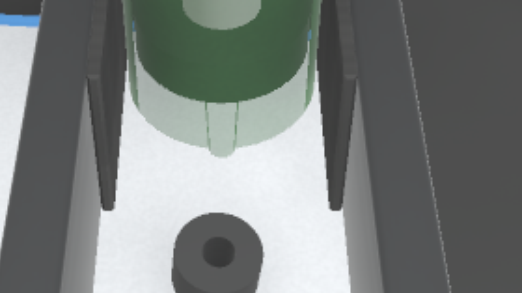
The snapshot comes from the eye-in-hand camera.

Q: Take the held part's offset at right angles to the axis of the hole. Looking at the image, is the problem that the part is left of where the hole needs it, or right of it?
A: It's left of it.

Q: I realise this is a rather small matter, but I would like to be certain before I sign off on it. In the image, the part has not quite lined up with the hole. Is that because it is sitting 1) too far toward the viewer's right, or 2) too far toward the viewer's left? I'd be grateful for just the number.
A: 2

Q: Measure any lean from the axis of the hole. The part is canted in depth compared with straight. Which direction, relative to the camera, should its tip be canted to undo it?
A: Away from the camera

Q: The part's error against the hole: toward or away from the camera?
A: Away

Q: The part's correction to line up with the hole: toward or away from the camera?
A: Toward

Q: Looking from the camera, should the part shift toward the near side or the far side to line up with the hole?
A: Near side

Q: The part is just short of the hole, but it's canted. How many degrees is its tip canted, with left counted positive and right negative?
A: -5°

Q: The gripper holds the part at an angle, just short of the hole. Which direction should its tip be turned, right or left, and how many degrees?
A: Left, 5 degrees

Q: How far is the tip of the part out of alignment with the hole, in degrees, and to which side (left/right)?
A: 5 degrees, right
